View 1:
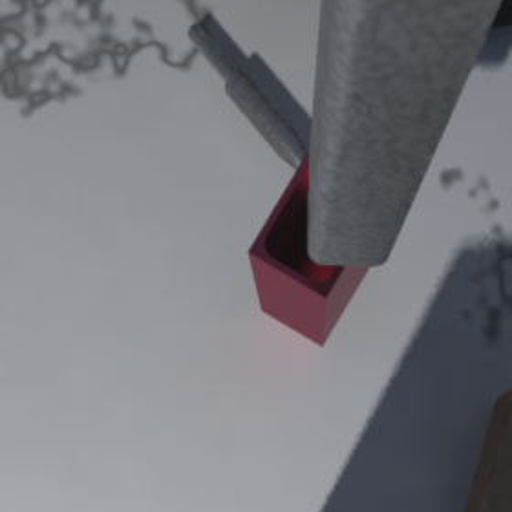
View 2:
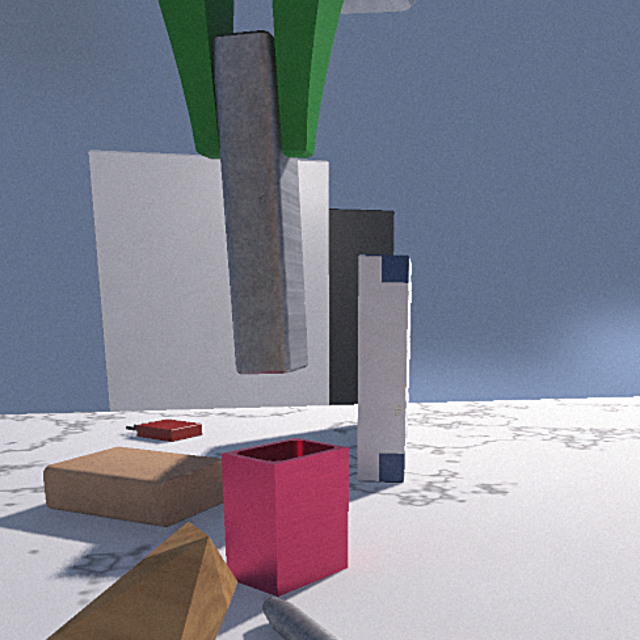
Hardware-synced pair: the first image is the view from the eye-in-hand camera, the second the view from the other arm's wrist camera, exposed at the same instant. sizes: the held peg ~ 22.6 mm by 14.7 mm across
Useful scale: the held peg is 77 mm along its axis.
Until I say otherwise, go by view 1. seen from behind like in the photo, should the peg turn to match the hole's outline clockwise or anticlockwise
clockwise
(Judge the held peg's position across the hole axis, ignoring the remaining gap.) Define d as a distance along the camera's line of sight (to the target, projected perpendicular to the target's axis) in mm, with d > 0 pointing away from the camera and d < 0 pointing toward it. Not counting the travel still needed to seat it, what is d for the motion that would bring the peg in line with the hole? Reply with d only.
7.0
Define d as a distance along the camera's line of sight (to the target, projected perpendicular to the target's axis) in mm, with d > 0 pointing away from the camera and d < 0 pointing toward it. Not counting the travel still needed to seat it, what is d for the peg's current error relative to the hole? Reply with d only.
-7.0
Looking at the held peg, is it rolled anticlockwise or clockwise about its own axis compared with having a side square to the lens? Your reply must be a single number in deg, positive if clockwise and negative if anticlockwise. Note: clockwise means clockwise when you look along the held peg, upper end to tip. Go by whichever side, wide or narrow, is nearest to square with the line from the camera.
-12
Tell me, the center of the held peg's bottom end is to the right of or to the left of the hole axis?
Right
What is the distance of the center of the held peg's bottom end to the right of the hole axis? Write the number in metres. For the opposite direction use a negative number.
0.0054
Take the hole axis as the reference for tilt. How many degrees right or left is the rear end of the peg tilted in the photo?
3° right.
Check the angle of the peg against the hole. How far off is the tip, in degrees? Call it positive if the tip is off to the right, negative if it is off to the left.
-3°
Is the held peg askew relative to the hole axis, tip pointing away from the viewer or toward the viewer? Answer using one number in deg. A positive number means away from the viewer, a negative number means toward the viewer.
2
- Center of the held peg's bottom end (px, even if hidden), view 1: [349, 203]
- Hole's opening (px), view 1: [320, 219]
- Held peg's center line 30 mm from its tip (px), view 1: [377, 77]
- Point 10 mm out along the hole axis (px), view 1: [320, 192]
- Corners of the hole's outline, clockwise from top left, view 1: [316, 151], [381, 190], [323, 288], [258, 249]
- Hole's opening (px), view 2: [286, 450]
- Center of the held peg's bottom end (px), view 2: [273, 370]
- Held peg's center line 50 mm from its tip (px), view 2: [261, 168]
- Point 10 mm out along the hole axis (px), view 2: [285, 412]
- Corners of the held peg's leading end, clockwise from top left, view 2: [237, 374], [261, 368], [307, 367], [287, 373]
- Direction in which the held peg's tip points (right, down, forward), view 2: [0.03, 0.97, 0.24]
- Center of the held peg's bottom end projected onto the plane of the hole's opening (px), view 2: [275, 443]
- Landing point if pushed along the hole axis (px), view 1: [342, 254]
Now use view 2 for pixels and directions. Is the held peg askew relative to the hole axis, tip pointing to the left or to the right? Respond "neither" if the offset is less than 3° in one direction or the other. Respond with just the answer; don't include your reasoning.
neither
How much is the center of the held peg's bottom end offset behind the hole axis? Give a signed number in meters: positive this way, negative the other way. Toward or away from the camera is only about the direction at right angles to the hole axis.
0.0084
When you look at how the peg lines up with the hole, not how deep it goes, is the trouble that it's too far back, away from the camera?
Yes
